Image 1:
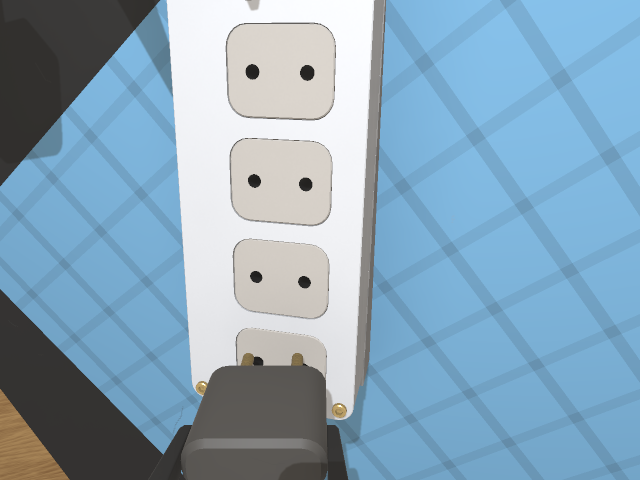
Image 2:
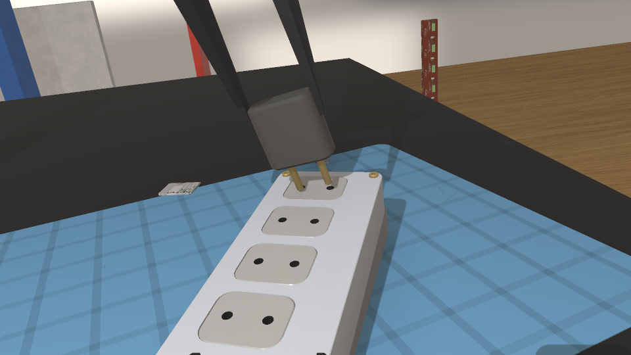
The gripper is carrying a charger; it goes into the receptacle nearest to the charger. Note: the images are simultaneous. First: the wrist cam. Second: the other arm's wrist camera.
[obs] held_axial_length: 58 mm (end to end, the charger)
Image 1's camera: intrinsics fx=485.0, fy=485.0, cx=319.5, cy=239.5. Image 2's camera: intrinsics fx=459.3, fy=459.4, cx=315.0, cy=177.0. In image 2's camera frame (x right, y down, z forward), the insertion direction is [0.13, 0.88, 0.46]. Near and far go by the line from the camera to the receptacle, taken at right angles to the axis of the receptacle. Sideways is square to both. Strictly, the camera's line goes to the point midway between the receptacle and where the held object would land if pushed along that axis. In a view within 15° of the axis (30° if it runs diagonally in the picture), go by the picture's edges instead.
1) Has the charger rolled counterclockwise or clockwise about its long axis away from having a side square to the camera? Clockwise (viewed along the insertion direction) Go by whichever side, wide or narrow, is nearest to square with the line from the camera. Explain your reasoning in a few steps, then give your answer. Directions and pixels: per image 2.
Across its tip, its midline runs from (297, 190) to (332, 182)
Square to the camera, that would run from (297, 193) to (332, 179)
So it's rolled about 24° clockwise
Final answer: clockwise

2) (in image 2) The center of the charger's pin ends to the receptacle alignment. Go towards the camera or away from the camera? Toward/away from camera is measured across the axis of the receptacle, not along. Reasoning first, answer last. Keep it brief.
Image 2: tip at (314, 186), receptacle at (315, 187)
Image 1: tip at (273, 357), receptacle at (280, 365)
Let g be the gap along the axis, d the offset away from image 2's camera, and s the offset to the right in image 2
s ≈ -0.5 mm
In image 2 it looks 0.7 mm out along the axis: 0.88 g + 0.48 d = 0.7
In image 1 it looks -4.0 mm across the axis (right is positive): 0.71 d - 0.7 s = -4.0
Solving: g = 4.1 mm, d = -6.1 mm
Final answer: away

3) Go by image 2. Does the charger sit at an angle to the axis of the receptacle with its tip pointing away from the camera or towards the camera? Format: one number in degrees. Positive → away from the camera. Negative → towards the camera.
-4

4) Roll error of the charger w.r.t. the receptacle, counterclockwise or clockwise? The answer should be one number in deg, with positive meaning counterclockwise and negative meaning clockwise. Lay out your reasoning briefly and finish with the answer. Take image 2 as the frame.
Across its tip, its midline runs from (297, 190) to (332, 182)
Matched to the receptacle, that would run from (297, 189) to (332, 183)
So it's rolled about 1° counterclockwise
Final answer: +1

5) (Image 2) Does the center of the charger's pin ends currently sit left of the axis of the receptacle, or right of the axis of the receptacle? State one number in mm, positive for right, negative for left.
-0.5
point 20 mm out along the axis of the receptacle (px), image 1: (263, 394)
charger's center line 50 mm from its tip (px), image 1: (257, 448)
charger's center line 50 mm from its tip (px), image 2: (284, 111)
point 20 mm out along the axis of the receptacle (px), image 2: (311, 159)
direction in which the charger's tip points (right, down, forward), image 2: [0.34, 0.86, 0.39]
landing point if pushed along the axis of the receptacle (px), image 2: (315, 192)
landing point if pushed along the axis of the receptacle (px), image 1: (276, 351)

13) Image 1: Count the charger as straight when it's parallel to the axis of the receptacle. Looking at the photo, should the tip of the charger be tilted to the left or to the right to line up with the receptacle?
To the right.

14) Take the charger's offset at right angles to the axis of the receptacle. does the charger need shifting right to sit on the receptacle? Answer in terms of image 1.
yes

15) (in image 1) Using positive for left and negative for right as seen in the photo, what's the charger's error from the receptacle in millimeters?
+4.1 mm
